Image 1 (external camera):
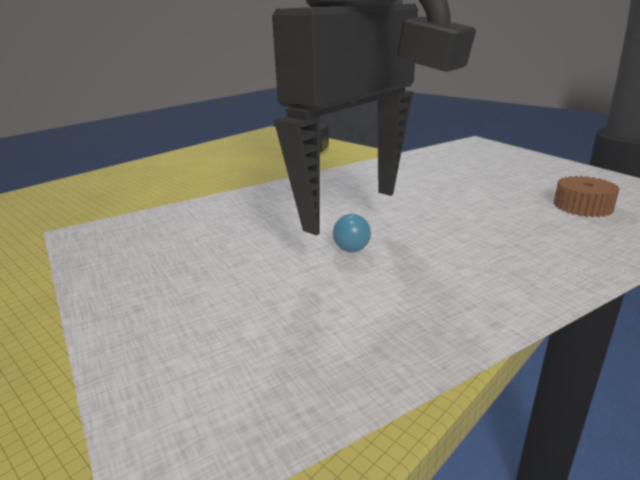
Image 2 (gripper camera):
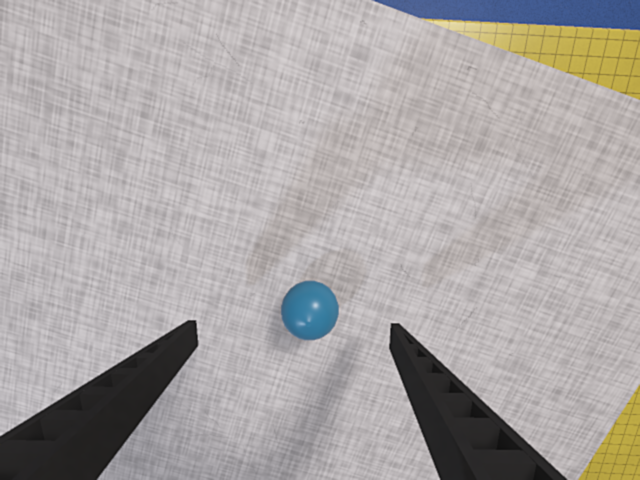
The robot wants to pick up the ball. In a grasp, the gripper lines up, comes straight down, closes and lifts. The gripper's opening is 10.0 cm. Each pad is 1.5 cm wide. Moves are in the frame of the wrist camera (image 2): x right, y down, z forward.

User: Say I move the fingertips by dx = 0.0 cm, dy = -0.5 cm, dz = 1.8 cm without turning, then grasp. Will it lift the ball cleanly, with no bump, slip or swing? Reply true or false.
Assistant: true

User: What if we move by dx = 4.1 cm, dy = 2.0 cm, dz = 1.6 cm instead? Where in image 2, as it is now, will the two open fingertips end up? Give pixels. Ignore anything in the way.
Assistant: (279, 357) and (452, 360)

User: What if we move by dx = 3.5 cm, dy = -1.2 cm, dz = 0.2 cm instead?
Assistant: (265, 308) and (455, 311)
